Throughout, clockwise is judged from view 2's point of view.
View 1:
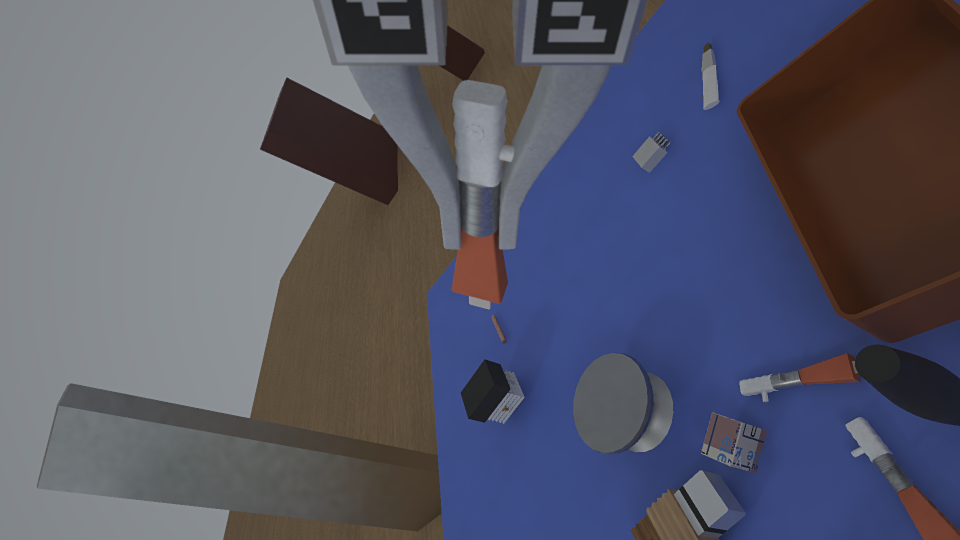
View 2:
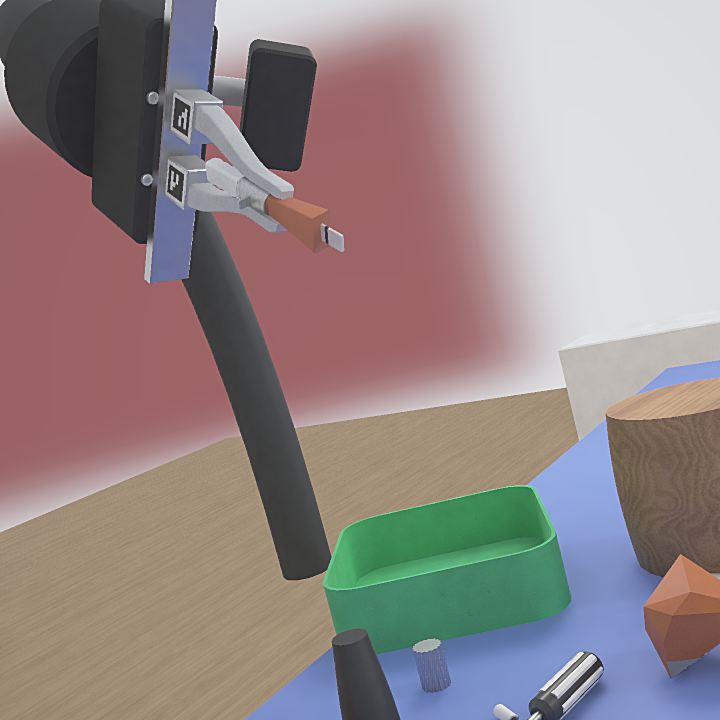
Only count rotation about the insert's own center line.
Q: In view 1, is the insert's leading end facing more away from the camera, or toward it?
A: Away
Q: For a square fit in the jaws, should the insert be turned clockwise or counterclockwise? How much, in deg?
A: Clockwise, 17°
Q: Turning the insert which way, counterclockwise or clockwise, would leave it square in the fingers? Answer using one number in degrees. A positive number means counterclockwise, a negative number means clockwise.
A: -17
